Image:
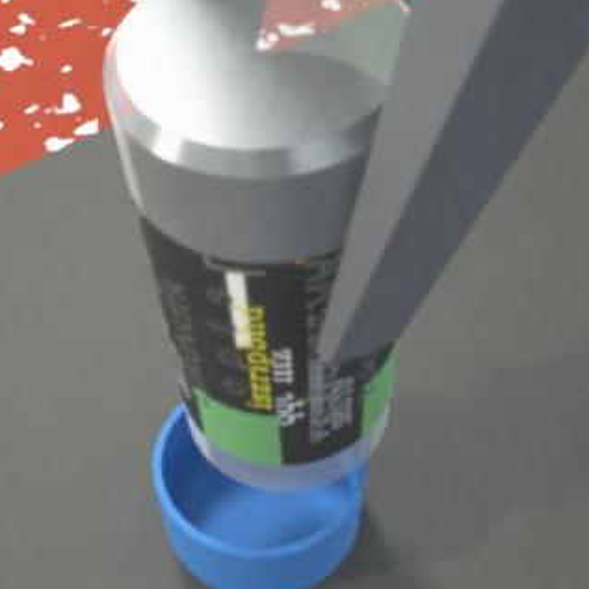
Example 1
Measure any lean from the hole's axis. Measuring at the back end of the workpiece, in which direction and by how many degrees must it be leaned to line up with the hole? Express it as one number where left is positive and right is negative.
-2°
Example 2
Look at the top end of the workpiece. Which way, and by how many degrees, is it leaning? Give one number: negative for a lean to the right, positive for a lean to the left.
+2°
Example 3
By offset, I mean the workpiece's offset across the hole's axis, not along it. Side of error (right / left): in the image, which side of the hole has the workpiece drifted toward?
Right
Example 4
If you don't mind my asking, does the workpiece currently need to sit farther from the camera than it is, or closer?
closer
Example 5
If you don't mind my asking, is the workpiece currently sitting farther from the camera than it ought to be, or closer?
farther
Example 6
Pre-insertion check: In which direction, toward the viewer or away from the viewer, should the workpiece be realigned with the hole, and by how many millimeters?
Toward the viewer, 3.7 mm
